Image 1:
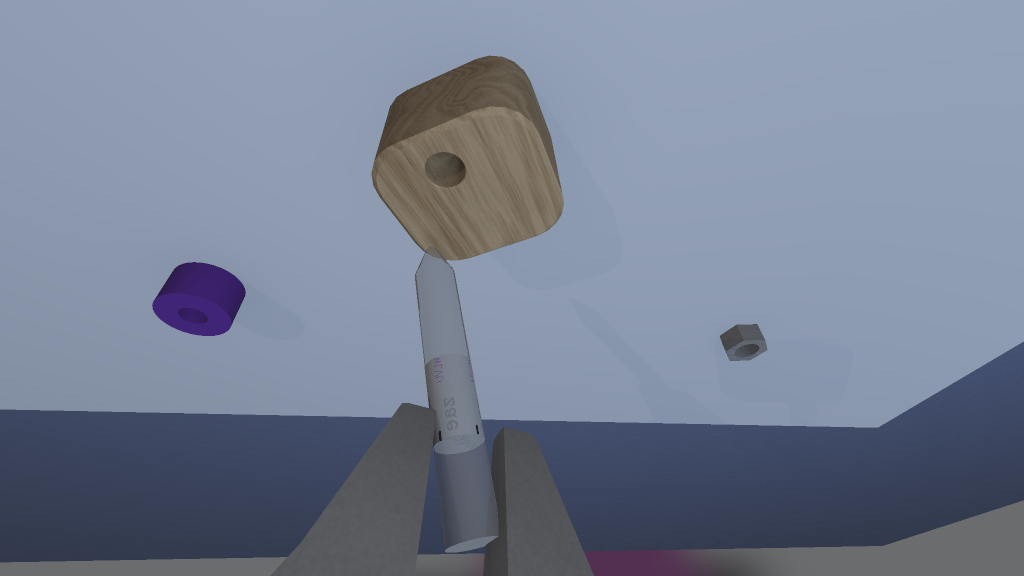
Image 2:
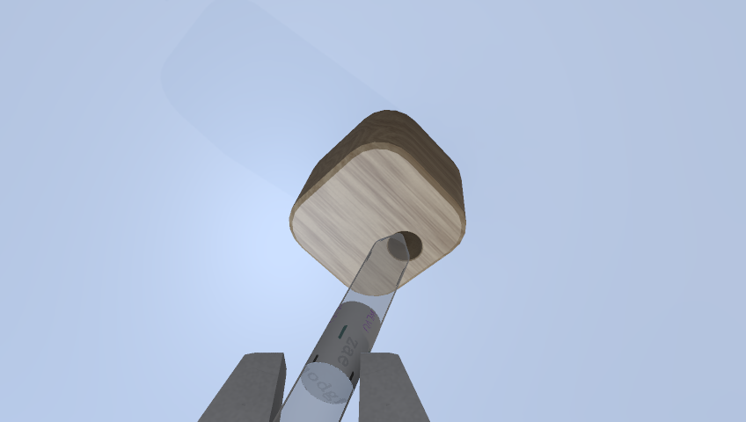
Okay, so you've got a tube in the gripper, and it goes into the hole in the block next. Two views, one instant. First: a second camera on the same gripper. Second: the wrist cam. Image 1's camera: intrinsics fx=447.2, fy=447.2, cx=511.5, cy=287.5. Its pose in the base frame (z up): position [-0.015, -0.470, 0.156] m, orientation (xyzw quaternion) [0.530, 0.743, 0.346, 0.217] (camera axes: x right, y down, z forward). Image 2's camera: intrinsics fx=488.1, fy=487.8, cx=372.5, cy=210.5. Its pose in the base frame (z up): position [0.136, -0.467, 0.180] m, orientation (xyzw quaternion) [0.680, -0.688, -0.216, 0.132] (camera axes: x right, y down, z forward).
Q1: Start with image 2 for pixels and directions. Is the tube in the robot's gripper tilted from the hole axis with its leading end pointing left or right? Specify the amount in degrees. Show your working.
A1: Leading end at [399, 236]
50 mm back along its center line: [331, 373]
If it were straight, that would be at [381, 381]
The difference has a component of 50.6 px left
At about 5.49 px/mm, that's 50.6 / 5.49 = 9.2 mm
Its rear end leans asin(9.2 / 50) = 11° that way, so its leading end points right
Answer: 11 degrees right
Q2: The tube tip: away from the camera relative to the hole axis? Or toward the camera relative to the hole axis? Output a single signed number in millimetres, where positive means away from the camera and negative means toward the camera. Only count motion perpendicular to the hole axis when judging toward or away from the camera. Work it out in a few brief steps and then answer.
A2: Image 2: leading end at [399, 236], hole at [405, 246]
Image 1: leading end at [431, 249], hole at [445, 171]
Let g be the gap along the axis, d the offset away from image 2's camera, and s the offset to the right in image 2
s ≈ -2.0 mm
In image 2 it looks -2.4 mm out along the axis: 0.54 g + 0.84 d + 0.01 s = -2.4
In image 1 it looks 20.6 mm out along the axis: 0.56 g - 0.8 d - 0.22 s = 20.6
Solving: g = 16.7 mm, d = -13.5 mm
Answer: -13.5
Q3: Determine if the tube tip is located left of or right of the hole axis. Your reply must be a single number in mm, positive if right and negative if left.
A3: -2.0
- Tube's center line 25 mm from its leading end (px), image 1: [442, 327]
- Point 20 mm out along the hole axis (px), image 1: [440, 218]
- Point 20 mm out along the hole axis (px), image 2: [401, 285]
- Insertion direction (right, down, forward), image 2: [0.11, -0.48, 0.87]
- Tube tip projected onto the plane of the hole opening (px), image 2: [402, 207]
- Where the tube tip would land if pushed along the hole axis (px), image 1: [435, 210]
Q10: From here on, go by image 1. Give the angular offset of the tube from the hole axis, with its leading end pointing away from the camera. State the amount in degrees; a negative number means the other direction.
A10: -2
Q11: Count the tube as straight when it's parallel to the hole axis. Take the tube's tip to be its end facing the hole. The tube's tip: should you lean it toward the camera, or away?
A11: away
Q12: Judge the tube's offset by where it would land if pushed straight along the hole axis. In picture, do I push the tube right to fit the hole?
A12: Yes
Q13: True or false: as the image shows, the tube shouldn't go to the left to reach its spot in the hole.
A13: True
